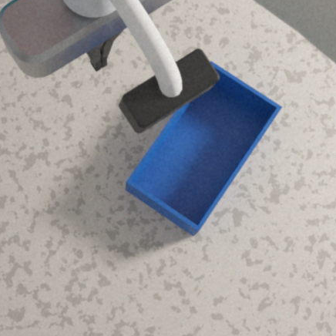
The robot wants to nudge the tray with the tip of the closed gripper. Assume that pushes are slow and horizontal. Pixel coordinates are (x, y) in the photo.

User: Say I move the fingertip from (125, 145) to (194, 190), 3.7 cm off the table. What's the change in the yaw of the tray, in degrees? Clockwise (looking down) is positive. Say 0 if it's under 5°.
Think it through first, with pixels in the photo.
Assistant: In the photo, it goes mostly right.
The center of mass is at (201, 150). Projected to the push's height, it's at (203, 146).
The push's line passes below the center of mass.
Pushing right, below the center of mass, turns it counterclockwise.
Answer: -35
